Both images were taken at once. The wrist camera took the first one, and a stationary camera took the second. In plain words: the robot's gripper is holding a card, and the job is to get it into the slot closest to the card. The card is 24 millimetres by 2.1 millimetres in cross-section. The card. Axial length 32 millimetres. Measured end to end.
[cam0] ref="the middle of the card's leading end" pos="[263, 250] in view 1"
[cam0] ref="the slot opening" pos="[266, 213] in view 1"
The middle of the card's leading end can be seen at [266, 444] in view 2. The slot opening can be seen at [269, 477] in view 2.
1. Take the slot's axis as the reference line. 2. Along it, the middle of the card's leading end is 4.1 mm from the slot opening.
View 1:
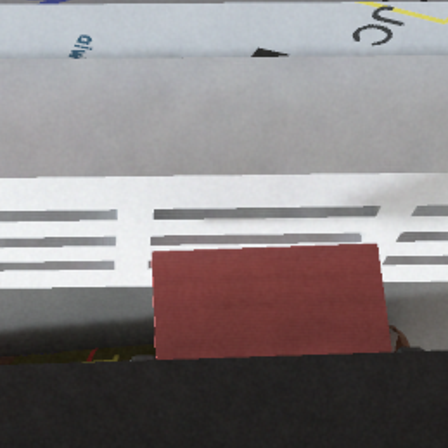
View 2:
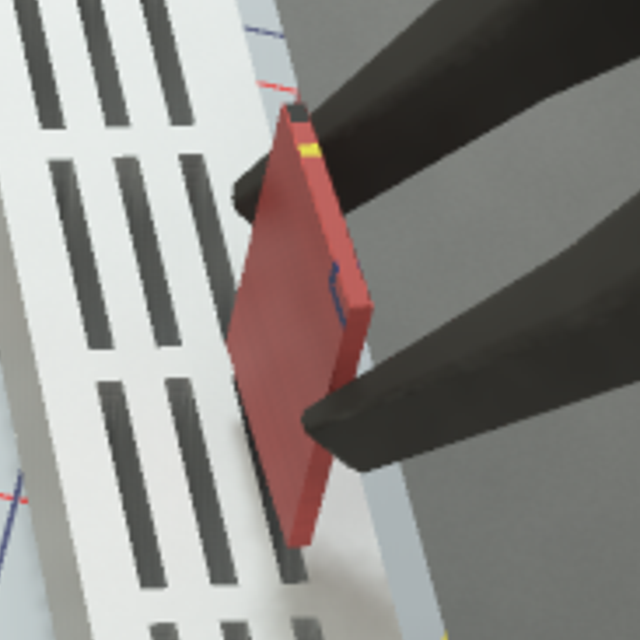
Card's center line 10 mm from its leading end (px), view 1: [270, 337]
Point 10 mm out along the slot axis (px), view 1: [273, 298]
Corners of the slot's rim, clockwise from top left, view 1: [153, 209], [381, 206], [375, 216], [152, 219]
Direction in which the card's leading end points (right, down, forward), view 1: [-0.03, -0.93, 0.37]
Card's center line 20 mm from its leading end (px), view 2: [303, 296]
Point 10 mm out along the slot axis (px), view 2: [286, 405]
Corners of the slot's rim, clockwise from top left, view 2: [231, 376], [258, 375], [309, 582], [281, 583]
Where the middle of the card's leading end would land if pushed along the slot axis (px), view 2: [260, 473]
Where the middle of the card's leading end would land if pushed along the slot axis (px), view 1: [260, 216]

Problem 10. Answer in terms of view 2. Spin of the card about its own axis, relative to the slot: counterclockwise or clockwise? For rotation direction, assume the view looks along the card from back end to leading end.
Counterclockwise

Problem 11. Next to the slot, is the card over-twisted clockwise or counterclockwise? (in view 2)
counterclockwise

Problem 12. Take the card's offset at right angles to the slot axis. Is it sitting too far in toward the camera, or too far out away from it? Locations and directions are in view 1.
Too far out away from it

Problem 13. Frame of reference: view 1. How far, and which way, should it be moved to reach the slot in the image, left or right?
1 mm right
